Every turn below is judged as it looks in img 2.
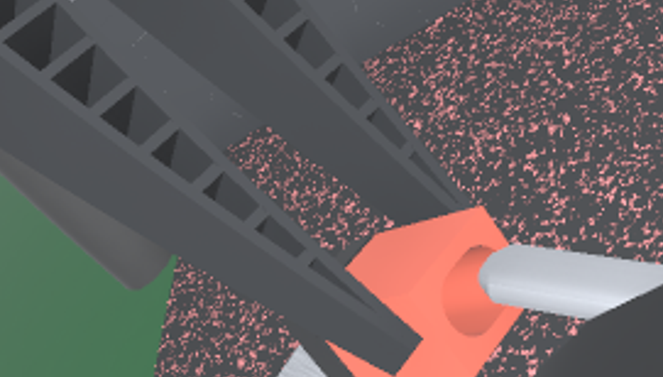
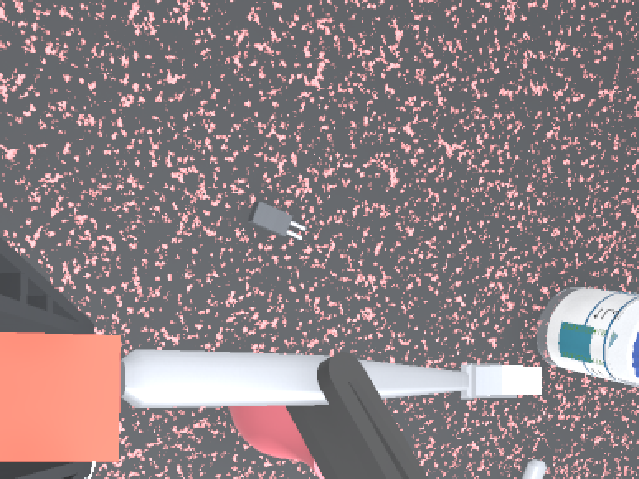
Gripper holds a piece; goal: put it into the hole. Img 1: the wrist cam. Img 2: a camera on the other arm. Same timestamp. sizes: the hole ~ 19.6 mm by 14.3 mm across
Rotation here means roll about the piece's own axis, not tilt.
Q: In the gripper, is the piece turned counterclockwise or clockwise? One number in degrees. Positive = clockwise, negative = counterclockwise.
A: 20
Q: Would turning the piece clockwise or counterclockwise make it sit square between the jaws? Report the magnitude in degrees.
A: 20 degrees counterclockwise
